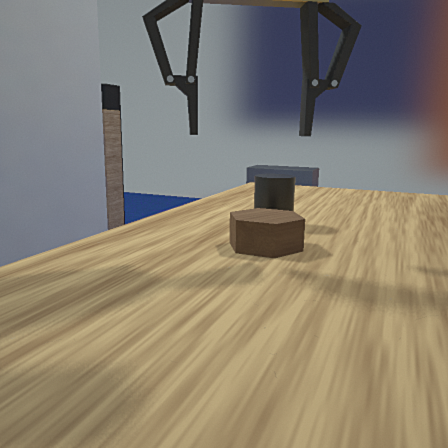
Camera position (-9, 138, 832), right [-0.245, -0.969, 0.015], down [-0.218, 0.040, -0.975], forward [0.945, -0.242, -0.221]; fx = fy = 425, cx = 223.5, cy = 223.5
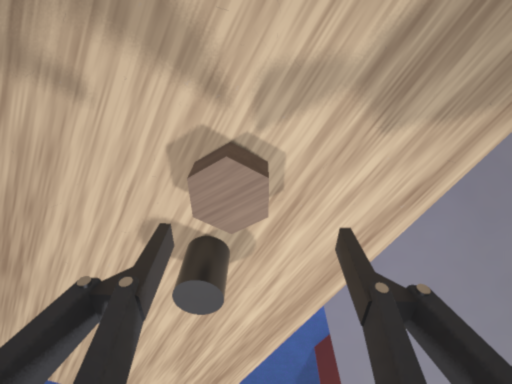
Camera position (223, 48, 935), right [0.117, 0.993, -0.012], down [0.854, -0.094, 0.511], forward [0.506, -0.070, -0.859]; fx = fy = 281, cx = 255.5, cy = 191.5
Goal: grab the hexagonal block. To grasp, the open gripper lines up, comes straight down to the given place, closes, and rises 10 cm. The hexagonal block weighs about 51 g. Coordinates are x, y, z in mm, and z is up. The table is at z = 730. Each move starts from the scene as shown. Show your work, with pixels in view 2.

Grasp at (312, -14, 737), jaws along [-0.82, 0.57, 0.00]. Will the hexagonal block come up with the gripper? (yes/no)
Open fingertips: (174, 205) and (213, 121)
Their height above the table: 7 mm
Way in: clear.
The fingers overlap it by 22 mm from their tips.
They meet a corner or a slope.
That's too steep for friction to hold.
Answer: no

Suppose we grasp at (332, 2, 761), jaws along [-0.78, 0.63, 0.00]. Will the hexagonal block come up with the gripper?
Open fingertips: (190, 240) and (242, 161)
Their height above the table: 31 mm
Way in: clear.
Between the pads: nothing. They close 3 mm short of it.
Answer: No

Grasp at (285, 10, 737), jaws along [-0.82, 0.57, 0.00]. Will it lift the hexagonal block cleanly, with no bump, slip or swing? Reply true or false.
Open fingertips: (195, 174) and (242, 77)
Their height above the table: 7 mm
Way in: a finger hits the hexagonal block at (199, 192).
Answer: false

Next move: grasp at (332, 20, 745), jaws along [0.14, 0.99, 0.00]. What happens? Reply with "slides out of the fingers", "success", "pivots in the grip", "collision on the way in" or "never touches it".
Open fingertips: (186, 189) and (291, 191)
Their height above the table: 15 mm
Way in: clear.
The fingers overlap it by 13 mm from their tips.
Width at the pads: 58 mm
Once gripped, the pads press on it head-on.
Weight: about 51 g
Center of mass: (230, 189), 1 mm horizontally from the middle of where it's gripped
The pads can hold that.
Answer: success

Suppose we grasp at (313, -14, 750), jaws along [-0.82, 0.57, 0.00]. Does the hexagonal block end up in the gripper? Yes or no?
Open fingertips: (171, 215) and (211, 128)
Their height above the table: 20 mm
Way in: clear.
The fingers overlap it by 8 mm from their tips.
They meet a corner or a slope.
That's too steep for friction to hold.
Answer: No
